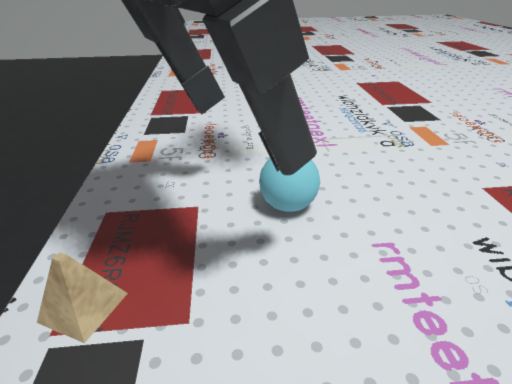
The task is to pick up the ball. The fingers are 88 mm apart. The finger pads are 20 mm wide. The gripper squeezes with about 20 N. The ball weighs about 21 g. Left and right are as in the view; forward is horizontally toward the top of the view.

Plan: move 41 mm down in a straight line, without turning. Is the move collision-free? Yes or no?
Yes
